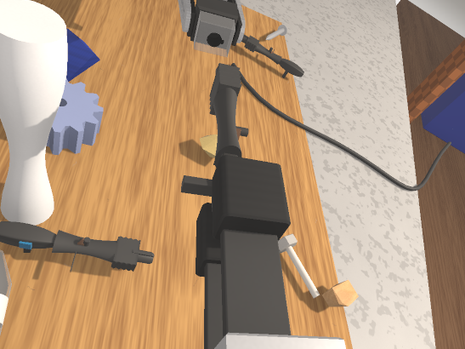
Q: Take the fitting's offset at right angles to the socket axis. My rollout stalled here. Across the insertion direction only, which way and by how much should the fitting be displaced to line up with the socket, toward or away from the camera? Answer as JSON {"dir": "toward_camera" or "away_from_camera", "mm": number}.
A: {"dir": "away_from_camera", "mm": 3.0}
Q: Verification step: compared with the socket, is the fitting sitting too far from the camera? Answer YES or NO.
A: NO
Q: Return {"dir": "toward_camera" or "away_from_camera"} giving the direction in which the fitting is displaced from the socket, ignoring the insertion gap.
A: {"dir": "toward_camera"}
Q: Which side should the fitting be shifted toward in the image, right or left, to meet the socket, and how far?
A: Left, 3.3 mm
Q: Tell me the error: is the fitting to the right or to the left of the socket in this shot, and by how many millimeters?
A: To the right, 3.3 millimeters
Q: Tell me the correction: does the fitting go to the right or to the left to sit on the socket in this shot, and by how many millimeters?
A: To the left, 3.3 millimeters
